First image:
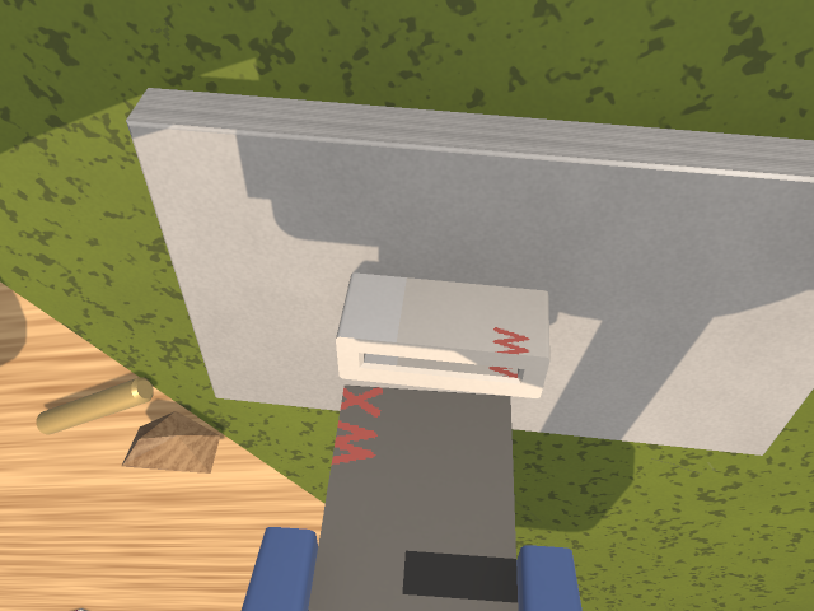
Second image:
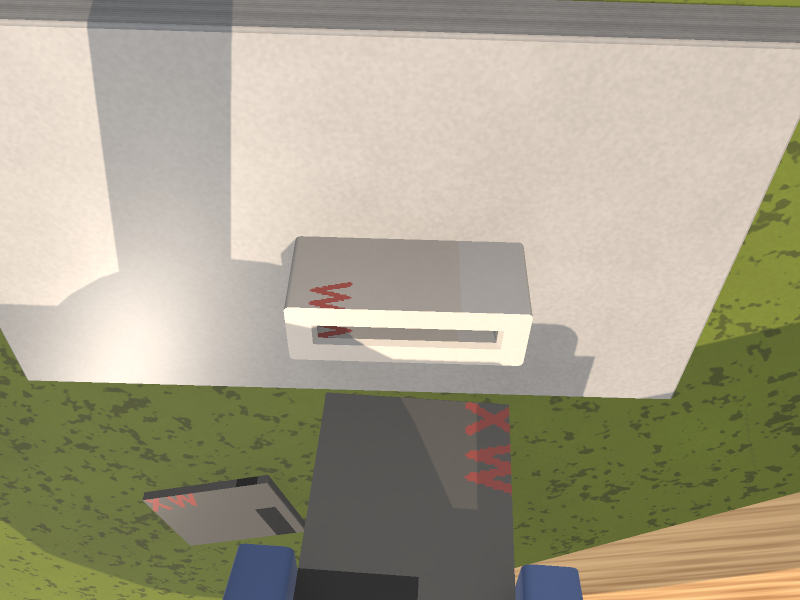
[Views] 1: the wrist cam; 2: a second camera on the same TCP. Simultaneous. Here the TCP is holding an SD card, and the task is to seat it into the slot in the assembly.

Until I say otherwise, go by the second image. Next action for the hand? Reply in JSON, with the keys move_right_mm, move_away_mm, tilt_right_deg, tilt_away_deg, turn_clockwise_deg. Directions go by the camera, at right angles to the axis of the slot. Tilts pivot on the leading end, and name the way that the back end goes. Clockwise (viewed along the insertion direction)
{"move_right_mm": -1.4, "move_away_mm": -3.9, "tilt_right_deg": 3, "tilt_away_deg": -1, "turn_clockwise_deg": 0}
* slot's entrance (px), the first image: (440, 368)
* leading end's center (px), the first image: (426, 393)
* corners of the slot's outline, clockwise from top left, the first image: (362, 355), (519, 371), (517, 381), (363, 365)
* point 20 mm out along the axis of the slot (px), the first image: (428, 484)
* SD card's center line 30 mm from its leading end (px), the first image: (413, 604)
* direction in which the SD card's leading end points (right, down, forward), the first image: [0.07, -0.73, 0.68]
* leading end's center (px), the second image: (416, 402)
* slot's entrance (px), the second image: (407, 337)
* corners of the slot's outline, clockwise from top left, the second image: (316, 328), (498, 334), (496, 346), (317, 341)
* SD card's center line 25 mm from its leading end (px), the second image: (405, 587)
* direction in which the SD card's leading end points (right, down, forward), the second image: [0.07, -0.73, 0.68]
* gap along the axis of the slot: 8 mm
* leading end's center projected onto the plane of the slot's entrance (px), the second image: (417, 356)
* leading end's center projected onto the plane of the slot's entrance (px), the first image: (431, 352)

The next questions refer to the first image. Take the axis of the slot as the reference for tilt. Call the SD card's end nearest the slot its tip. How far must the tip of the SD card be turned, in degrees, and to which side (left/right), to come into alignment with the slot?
3 degrees, right

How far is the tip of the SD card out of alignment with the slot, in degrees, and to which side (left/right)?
3 degrees, left
